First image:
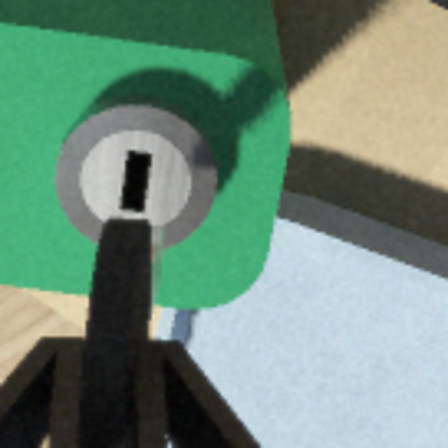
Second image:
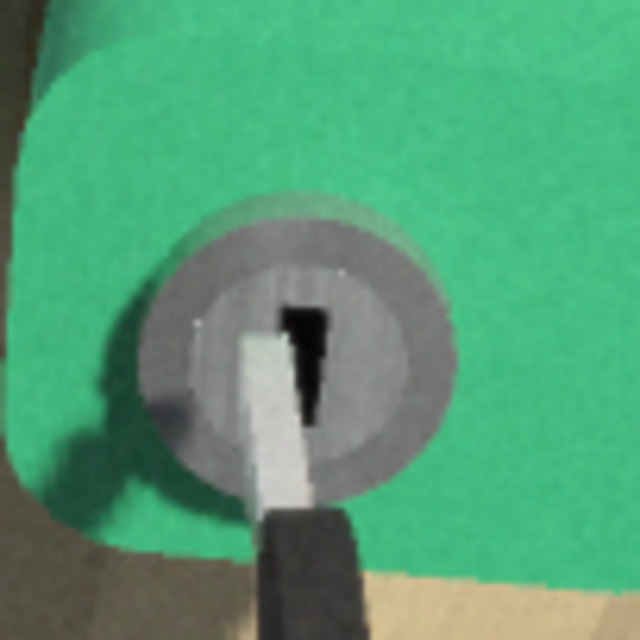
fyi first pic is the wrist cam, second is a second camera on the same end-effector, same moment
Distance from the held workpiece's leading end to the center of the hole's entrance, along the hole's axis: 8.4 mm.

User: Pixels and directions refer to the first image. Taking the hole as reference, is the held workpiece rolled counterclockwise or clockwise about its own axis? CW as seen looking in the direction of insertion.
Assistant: counterclockwise
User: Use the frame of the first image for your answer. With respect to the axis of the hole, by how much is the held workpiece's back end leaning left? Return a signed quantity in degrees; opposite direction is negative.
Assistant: 3
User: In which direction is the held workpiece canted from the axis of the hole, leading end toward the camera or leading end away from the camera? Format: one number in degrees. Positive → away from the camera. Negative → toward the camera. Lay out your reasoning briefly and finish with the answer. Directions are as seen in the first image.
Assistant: If it were straight, the held workpiece would be seen about 25° from end-on
It's seen about 18° from end-on
Its back end leans 25 - 18 = 7° toward the camera, so its leading end points away from the camera
Answer: 7
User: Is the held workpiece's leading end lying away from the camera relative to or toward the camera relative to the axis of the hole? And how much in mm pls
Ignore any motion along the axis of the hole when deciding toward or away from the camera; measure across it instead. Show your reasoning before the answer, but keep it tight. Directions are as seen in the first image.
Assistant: The first image: leading end at [152, 239], hole at [135, 181]
The second image: leading end at [261, 364], hole at [298, 366]
Let g be the gap along the axis, d the offset away from the first image's camera, and s the offset to the right in the first image
s ≈ 2.7 mm
In the first image it looks 6.7 mm out along the axis: 0.38 g + 0.92 d - 0.02 s = 6.7
In the second image it looks -0.2 mm out along the axis: 0.42 g - 0.9 d - 0.11 s = -0.2
Solving: g = 8.5 mm, d = 3.8 mm
Answer: away, 3.8 mm
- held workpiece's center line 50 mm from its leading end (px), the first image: [106, 414]
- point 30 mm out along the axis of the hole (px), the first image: [123, 290]
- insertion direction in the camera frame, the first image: [0.03, -0.43, 0.90]
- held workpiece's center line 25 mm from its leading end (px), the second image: [290, 617]
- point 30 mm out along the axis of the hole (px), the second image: [312, 602]
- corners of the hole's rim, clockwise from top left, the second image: [281, 304], [330, 309], [315, 427], [266, 422]
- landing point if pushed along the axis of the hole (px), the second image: [259, 308]
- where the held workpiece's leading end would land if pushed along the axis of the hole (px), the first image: [154, 211]
